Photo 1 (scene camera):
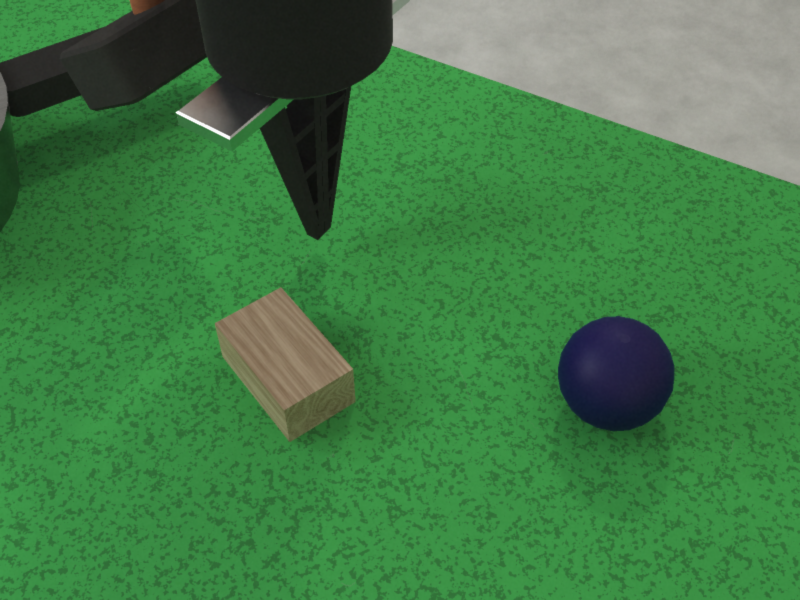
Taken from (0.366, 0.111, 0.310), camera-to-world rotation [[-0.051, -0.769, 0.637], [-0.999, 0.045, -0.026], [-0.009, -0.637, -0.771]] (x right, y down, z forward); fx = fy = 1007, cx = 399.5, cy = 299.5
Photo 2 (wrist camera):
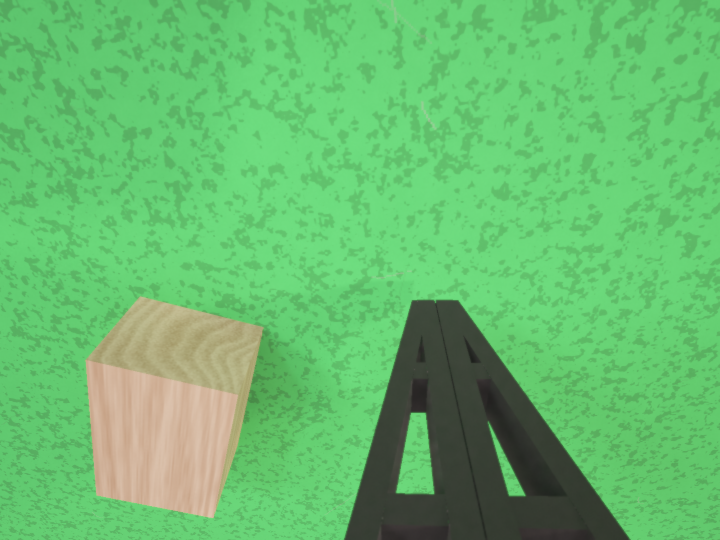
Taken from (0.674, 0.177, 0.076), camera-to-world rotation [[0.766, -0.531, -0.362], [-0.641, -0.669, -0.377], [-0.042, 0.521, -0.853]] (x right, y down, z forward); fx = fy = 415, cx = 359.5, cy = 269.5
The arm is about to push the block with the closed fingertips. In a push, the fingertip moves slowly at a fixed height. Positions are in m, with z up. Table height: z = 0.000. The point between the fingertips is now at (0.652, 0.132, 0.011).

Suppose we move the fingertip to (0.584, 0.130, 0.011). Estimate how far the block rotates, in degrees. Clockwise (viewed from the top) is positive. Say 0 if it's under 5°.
16
